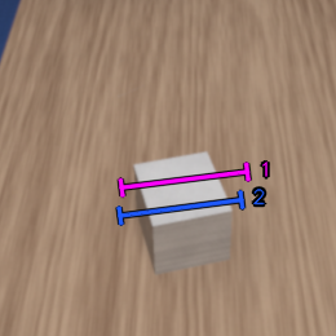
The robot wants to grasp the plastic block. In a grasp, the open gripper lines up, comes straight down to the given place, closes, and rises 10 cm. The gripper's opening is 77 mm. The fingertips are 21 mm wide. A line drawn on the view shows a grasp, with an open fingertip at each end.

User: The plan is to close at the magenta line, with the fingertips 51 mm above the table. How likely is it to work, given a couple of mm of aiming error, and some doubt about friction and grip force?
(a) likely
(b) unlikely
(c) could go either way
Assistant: b
